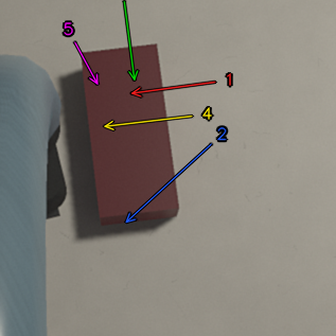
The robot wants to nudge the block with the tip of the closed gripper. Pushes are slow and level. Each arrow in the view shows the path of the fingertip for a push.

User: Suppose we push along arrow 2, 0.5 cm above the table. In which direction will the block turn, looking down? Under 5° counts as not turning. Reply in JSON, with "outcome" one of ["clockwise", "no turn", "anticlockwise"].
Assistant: {"outcome": "clockwise"}
